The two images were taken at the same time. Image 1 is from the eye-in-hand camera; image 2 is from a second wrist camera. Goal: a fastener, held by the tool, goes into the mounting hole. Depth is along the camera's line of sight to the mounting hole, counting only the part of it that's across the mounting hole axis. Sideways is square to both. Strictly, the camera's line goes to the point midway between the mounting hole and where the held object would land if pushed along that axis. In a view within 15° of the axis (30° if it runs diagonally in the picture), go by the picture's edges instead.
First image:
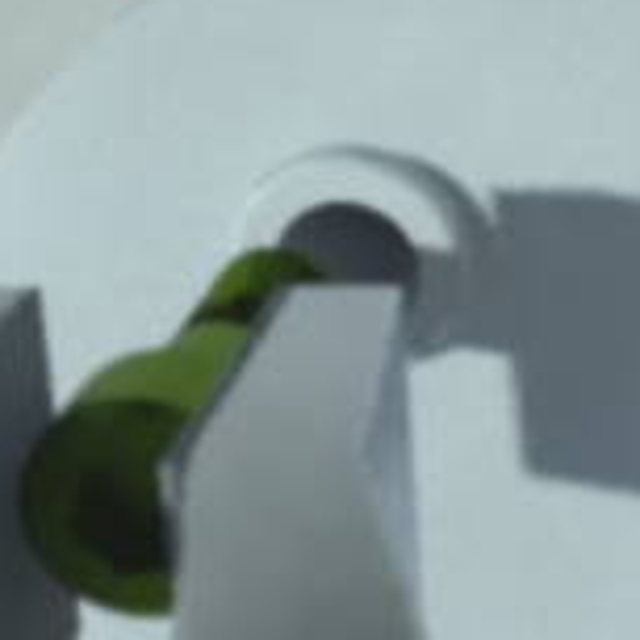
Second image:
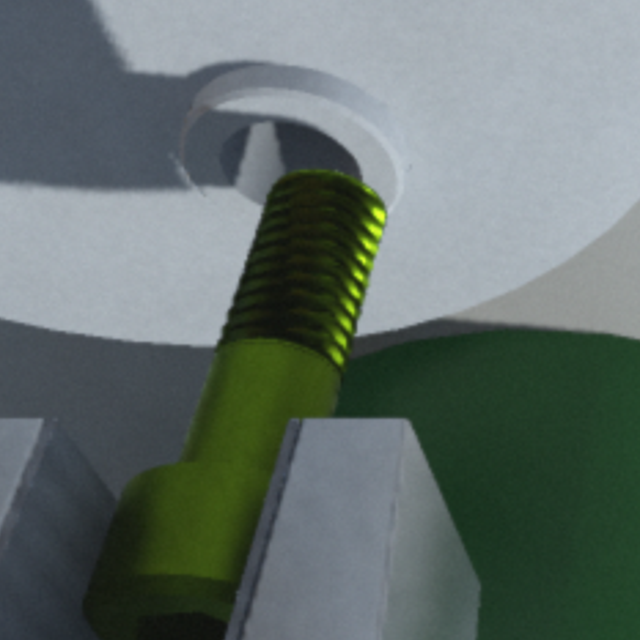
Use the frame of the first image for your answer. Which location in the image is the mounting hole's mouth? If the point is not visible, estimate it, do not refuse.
(347, 269)
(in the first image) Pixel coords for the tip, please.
(277, 302)
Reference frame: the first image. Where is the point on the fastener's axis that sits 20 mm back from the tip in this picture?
(194, 429)
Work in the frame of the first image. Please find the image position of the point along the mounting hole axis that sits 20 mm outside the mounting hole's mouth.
(269, 409)
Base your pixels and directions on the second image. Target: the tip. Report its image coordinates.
(329, 202)
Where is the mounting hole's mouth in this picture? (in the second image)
(291, 170)
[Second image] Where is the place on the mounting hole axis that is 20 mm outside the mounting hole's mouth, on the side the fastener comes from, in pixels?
(212, 406)
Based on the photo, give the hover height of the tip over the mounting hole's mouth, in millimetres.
3.8 mm
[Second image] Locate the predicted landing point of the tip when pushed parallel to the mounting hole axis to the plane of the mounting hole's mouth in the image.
(341, 162)
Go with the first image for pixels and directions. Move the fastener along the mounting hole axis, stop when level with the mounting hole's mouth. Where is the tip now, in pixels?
(292, 278)
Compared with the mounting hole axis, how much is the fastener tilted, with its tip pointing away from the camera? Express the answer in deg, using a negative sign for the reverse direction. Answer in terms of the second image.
-4
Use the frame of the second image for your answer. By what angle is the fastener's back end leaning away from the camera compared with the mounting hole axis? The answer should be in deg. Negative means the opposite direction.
4
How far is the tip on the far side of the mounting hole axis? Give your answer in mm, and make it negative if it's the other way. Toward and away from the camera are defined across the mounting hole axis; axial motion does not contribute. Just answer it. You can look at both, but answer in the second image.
-2.2
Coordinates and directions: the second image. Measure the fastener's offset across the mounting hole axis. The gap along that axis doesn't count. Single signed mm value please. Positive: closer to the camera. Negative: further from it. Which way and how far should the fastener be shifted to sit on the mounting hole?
-2.2
